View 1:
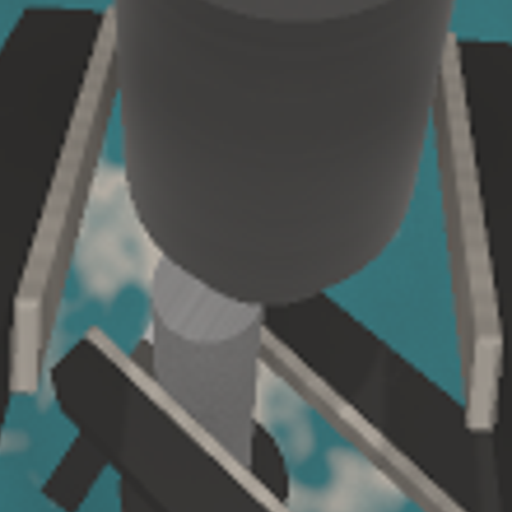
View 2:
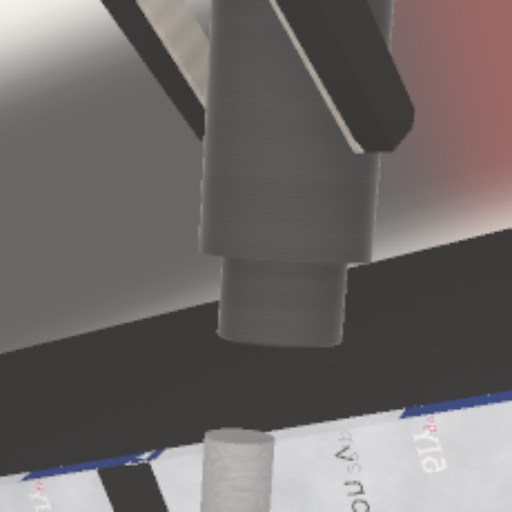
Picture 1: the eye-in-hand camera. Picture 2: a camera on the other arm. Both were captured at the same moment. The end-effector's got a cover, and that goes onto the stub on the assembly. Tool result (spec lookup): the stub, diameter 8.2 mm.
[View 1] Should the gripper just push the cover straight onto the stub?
Not yet. Shift the cover 0.004 m left and 0.002 m towards the camera. Then push it straight on.
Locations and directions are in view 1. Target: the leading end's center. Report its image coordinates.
(266,209)
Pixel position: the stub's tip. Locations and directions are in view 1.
(207,287)
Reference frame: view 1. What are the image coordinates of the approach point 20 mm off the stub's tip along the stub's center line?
(209,184)
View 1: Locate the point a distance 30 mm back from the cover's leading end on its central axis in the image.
(281,18)
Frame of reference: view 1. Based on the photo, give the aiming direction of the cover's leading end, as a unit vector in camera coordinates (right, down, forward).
[-0.02, 0.51, 0.86]
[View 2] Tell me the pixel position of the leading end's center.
(279,338)
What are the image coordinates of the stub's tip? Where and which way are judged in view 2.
(239,436)
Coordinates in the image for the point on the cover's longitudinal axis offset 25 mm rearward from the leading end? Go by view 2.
(295,105)
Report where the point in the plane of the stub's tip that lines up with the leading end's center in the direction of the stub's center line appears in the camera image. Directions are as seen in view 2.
(272,441)
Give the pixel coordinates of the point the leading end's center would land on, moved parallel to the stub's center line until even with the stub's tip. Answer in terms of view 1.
(262,268)
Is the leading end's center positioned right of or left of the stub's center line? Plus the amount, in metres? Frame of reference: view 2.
right, 0.004 m
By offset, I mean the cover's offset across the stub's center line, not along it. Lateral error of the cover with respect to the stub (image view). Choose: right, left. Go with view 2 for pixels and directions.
Right
